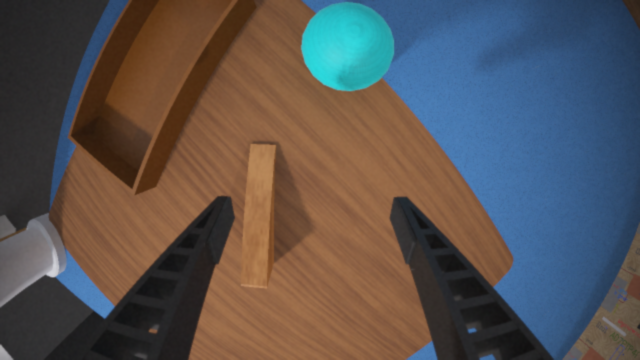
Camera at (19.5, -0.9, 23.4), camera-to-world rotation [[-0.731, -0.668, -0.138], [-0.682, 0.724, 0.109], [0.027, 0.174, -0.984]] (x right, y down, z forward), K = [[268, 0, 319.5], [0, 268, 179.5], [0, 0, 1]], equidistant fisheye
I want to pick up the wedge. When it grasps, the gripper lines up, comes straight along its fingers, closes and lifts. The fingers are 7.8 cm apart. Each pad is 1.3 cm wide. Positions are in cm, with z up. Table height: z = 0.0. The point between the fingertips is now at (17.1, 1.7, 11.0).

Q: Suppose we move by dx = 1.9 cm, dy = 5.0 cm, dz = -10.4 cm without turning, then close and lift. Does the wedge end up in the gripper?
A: Yes

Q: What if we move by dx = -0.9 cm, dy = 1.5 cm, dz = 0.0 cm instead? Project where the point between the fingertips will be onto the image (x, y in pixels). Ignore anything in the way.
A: (305, 240)

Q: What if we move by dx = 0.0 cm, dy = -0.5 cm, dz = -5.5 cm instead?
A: (317, 180)

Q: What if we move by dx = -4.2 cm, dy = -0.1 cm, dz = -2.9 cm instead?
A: (363, 238)

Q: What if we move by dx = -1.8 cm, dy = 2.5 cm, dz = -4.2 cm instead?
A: (307, 234)
